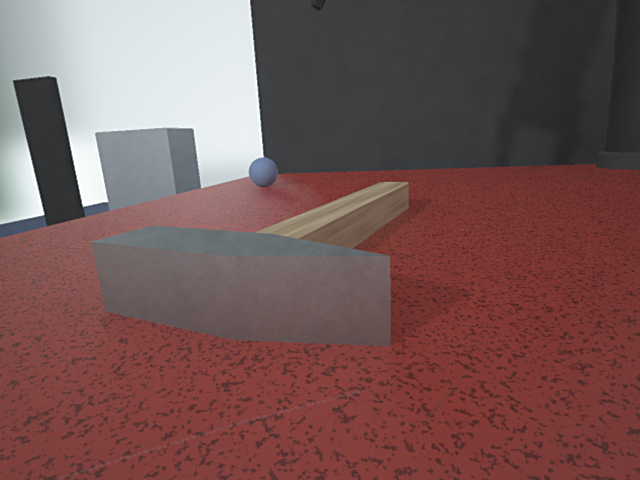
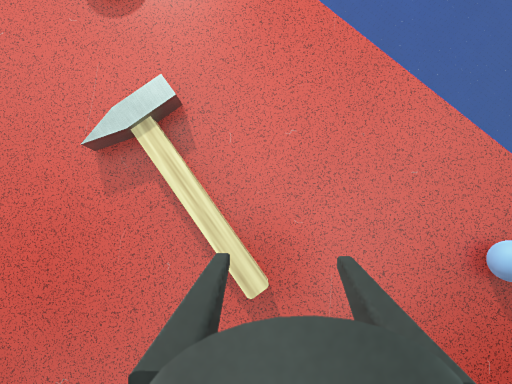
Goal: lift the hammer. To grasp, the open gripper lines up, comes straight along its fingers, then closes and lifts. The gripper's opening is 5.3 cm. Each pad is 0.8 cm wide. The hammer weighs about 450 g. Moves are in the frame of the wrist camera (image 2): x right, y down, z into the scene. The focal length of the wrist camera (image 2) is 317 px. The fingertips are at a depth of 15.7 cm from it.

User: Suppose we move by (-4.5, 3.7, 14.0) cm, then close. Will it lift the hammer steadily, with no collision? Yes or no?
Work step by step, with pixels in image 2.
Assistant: Open fingertips: (194, 266) and (250, 268)
Their height above the table: 0.8 cm
Way in: a finger hits the hammer at (254, 279).
Answer: No
